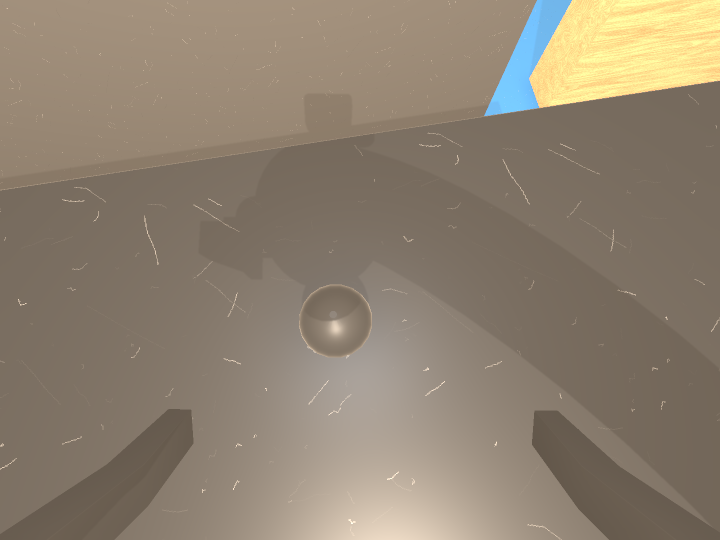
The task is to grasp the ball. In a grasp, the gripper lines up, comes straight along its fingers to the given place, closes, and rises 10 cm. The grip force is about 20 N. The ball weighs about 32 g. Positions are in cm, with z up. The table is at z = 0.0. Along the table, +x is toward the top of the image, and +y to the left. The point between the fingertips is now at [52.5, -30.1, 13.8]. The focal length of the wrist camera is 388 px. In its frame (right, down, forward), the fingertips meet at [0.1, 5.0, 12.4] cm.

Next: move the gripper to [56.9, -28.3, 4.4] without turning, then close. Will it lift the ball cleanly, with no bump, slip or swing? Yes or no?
No
